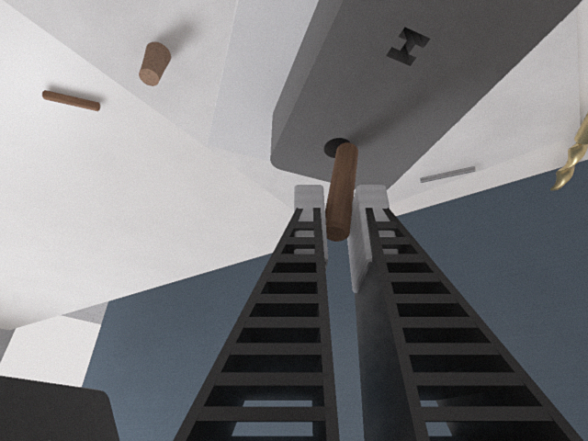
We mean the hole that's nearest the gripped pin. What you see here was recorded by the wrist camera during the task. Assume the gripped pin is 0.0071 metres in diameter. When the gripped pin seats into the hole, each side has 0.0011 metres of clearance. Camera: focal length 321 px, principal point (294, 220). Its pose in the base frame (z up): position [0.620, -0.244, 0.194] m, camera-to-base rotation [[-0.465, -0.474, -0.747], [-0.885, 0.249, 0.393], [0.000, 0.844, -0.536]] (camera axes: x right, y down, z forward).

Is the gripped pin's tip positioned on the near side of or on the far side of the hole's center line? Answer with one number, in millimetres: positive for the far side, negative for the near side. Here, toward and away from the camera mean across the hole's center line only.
0
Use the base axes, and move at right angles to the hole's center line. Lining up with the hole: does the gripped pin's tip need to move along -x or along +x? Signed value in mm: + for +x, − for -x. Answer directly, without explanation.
1
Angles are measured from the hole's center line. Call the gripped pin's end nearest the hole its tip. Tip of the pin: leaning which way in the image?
Right
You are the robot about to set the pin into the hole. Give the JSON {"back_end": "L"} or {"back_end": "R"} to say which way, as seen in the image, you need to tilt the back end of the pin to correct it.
{"back_end": "R"}
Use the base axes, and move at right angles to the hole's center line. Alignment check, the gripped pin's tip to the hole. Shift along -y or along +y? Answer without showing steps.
+y
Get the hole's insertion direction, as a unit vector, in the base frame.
[0.00, 0.00, -1.00]
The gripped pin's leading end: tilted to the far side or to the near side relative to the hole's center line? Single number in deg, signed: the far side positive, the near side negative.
15
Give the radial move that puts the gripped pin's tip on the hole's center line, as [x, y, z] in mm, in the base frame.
[0.6, 3.1, 0.0]
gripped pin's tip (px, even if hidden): (347, 150)
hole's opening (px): (337, 148)
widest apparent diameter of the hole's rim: 28 px
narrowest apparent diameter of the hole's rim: 20 px
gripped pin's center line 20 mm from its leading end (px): (341, 189)
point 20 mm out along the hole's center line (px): (342, 196)
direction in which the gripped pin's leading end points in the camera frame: [0.20, -0.69, 0.69]
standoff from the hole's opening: 2 mm
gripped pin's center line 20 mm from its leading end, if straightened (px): (353, 200)
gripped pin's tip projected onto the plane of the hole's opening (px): (347, 146)
